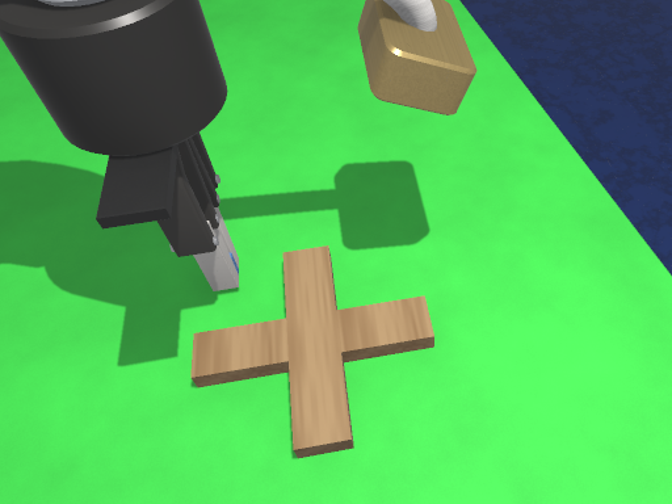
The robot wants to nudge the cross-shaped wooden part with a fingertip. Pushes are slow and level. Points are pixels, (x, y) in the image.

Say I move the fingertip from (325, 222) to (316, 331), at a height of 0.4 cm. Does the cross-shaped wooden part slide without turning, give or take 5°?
Yes
